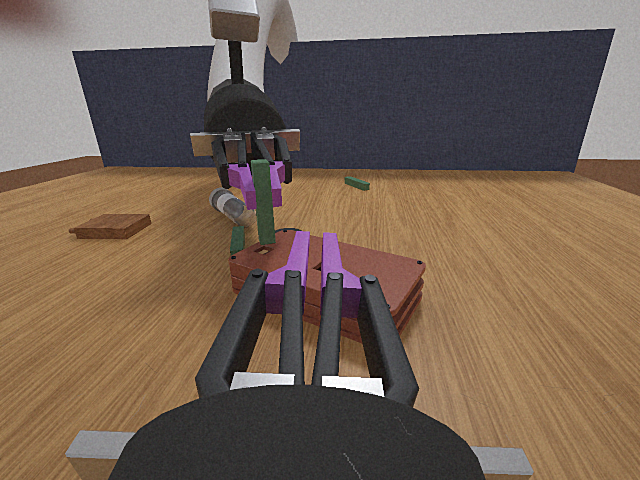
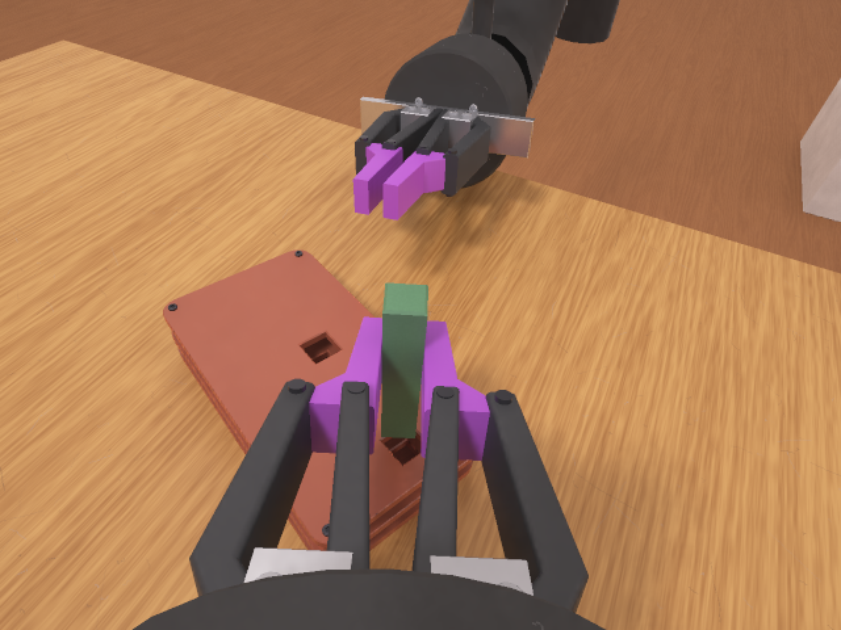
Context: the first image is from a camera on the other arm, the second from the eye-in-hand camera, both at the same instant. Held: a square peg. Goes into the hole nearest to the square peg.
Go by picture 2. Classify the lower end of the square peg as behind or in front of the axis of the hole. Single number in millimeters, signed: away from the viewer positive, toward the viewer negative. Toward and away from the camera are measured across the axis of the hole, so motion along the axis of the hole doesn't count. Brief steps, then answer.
Picture 2: tip at (398, 424), hole at (405, 442)
Picture 1: tip at (267, 241), hole at (264, 249)
Let g be the gap along the axis, d the offset away from picture 2's camera, and s the offset to the right in picture 2
s ≈ -2.9 mm
In picture 2 it looks 6.6 mm out along the axis: 0.5 g + 0.86 d + 0.01 s = 6.6
In picture 1 it looks 6.3 mm out along the axis: 0.91 g - 0.41 d - 0.03 s = 6.3
Solving: g = 8.2 mm, d = 3.0 mm
So: 3.0
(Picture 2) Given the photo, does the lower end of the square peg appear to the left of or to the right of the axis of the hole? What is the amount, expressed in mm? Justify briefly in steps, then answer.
Tip at (398, 424), hole at (405, 442)
Gap along the axis ≈ 8.2 mm
Pushed straight in, it lands at (398, 435)
Its miss has a component of 7.5 px to the left
Scale that way ≈ 2.57 px/mm
Offset = 7.5 / 2.57 = 2.9 mm
So: left, 2.9 mm
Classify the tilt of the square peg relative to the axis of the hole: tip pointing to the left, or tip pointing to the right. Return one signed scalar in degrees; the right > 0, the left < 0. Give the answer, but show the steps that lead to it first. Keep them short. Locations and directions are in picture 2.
Tip at (398, 424)
50 mm back along its center line: (403, 337)
If it were straight, that would be at (403, 337)
The difference has a component of 0.0 px to the left
At about 3.23 px/mm, that's 0.0 / 3.23 = 0.0 mm
Its top leans asin(0.0 / 50) = 0° that way
So: 0
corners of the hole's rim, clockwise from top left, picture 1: (252, 250), (263, 245), (275, 248), (264, 254)
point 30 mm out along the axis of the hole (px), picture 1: (260, 216)
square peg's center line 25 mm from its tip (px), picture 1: (264, 213)
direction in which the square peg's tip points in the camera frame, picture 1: [0.02, 0.92, 0.39]
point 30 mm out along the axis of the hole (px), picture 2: (408, 397)
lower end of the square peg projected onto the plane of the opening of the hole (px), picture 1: (267, 250)
